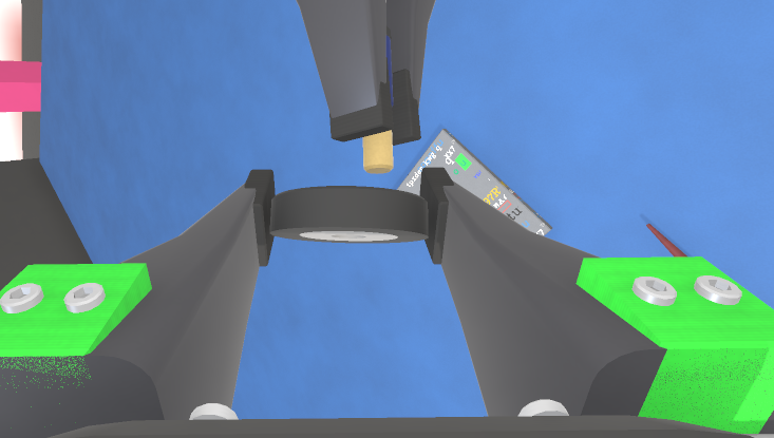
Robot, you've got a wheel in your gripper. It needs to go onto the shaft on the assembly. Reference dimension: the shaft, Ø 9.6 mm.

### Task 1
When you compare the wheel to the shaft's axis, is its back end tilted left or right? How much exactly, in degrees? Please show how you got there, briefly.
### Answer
Leading end at (349, 201)
10 mm back along its center line: (348, 235)
If it were straight, that would be at (349, 235)
The difference has a component of 1.4 px left
At about 3.43 px/mm, that's 1.4 / 3.43 = 0.4 mm
Its back end leans asin(0.4 / 10) = 2° that way, so its leading end points right
=> left, 2°
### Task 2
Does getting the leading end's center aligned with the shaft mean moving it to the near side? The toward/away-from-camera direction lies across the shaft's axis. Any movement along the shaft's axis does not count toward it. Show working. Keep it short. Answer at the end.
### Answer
Leading end at (349, 201), shaft at (378, 170)
Gap along the axis ≈ 11.4 mm
Pushed straight on, it lands at (348, 164)
Its miss has a component of 7.3 px to the near side
Scale that way ≈ 0.82 px/mm
Offset = 7.3 / 0.82 = 8.9 mm
=> no
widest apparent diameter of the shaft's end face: 24 px
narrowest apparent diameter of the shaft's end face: 6 px
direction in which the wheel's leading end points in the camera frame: [0.03, -0.98, 0.21]
